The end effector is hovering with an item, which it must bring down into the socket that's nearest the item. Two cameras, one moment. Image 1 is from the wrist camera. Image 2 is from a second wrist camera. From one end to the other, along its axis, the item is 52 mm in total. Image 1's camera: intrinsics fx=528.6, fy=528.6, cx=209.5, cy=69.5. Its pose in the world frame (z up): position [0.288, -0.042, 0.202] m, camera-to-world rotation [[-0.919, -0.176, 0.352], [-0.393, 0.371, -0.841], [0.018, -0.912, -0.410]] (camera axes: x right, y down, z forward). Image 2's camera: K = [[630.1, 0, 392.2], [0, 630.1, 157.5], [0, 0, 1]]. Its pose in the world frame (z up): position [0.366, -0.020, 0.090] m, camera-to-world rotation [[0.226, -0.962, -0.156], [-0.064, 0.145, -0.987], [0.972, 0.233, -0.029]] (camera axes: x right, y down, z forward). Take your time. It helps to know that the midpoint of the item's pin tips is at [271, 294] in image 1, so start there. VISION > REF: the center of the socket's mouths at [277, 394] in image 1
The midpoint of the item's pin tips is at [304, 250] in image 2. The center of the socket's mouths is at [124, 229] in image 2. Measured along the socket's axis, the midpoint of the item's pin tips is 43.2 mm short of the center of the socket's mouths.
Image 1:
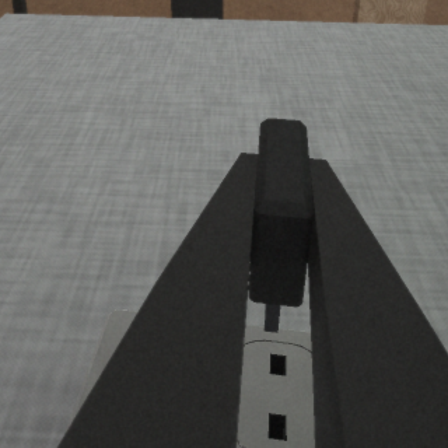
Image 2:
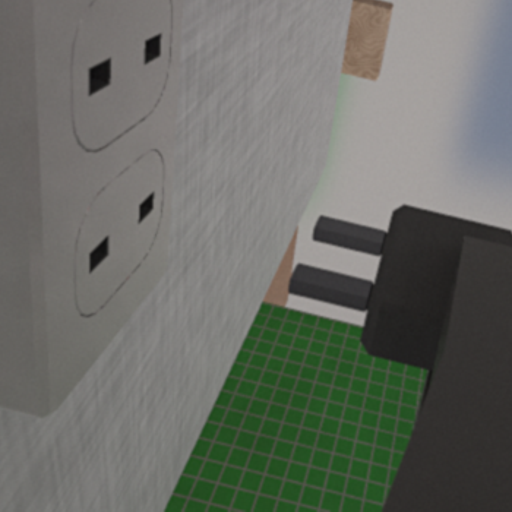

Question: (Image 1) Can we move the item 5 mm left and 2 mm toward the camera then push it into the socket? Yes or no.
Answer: No. That move goes the wrong way. Move the item 5 mm right and 2 mm toward the camera. Then guide it straight in.
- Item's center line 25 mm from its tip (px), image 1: [277, 231]
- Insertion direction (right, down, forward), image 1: [-0.02, 0.91, 0.41]
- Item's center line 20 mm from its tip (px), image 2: [386, 270]
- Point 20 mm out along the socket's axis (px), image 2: [205, 248]
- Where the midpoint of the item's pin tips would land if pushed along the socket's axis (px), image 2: [129, 207]
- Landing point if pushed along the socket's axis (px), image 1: [263, 386]
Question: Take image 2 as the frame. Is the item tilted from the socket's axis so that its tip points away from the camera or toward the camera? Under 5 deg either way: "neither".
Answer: neither
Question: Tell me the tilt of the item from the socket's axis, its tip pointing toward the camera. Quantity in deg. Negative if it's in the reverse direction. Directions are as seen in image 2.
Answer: 0
